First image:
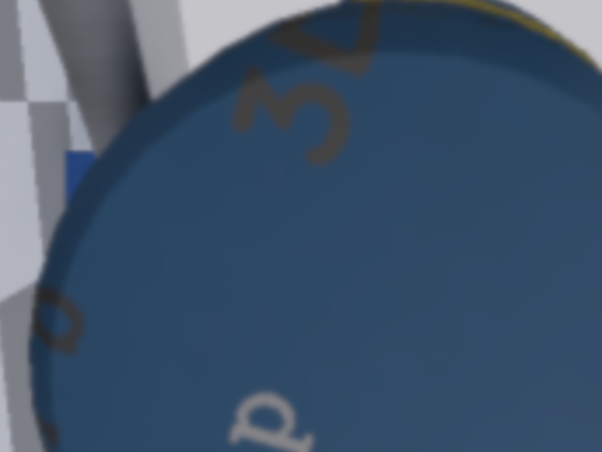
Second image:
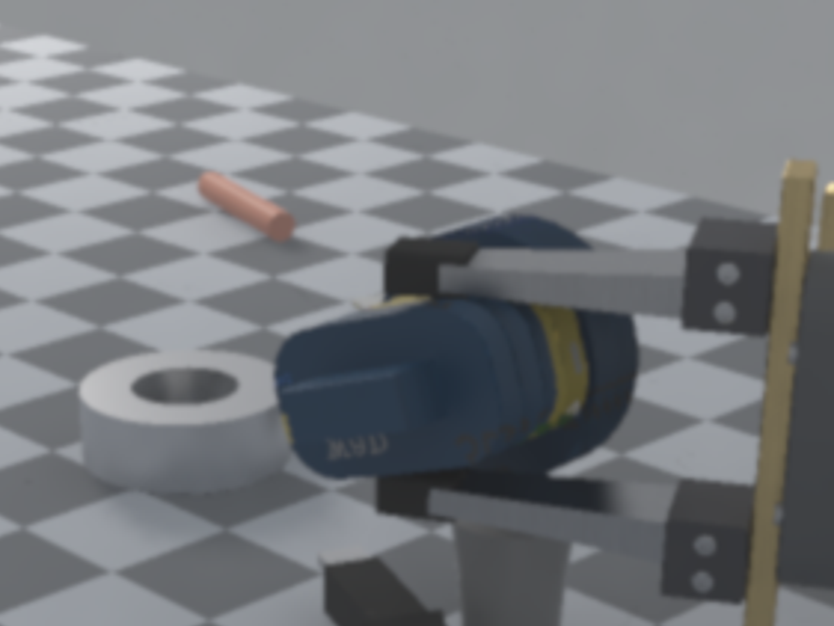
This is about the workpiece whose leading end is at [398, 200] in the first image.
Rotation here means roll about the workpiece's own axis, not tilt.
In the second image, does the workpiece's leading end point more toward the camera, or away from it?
toward

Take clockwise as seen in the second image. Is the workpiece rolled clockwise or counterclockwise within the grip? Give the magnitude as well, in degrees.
19° counterclockwise
